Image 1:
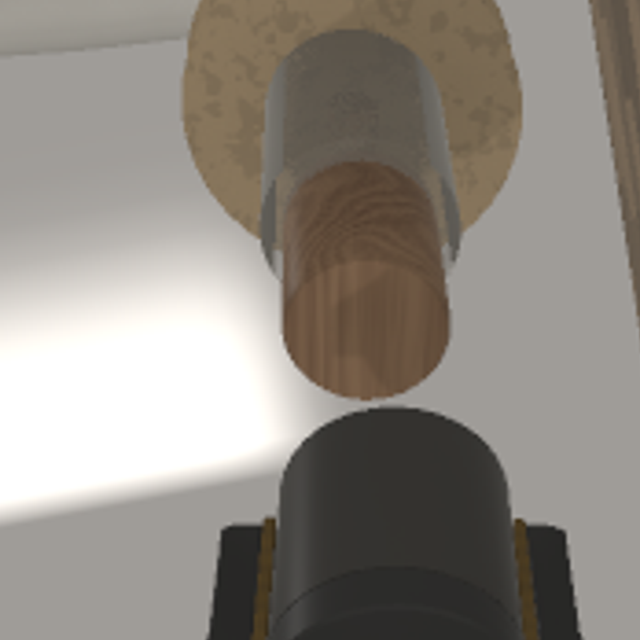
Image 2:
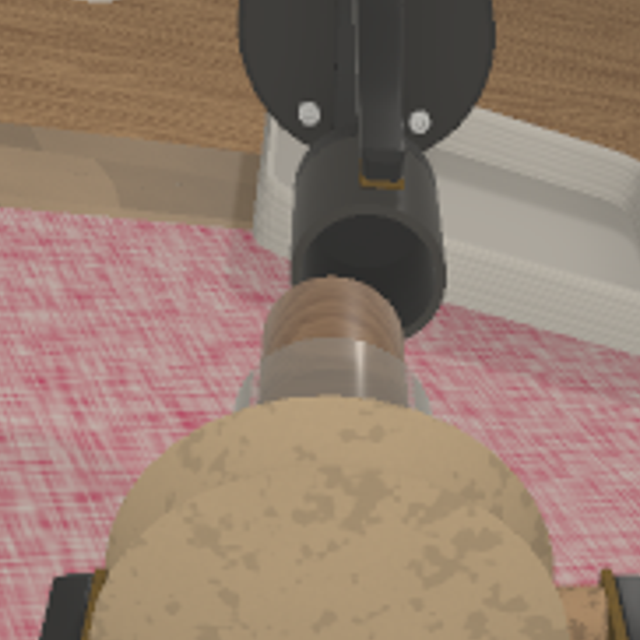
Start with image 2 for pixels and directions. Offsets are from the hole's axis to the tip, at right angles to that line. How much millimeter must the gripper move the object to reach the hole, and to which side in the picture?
5.7 mm to the right

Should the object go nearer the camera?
No

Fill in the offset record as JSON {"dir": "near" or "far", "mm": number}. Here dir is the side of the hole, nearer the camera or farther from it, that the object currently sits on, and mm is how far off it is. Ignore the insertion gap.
{"dir": "near", "mm": 3.7}

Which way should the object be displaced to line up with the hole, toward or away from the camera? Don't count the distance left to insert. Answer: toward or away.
away

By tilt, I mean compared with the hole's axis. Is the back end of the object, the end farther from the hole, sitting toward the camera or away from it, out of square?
Toward the camera

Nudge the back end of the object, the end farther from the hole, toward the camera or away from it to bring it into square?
Away from it

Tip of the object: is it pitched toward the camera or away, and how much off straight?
Away, 2.3°
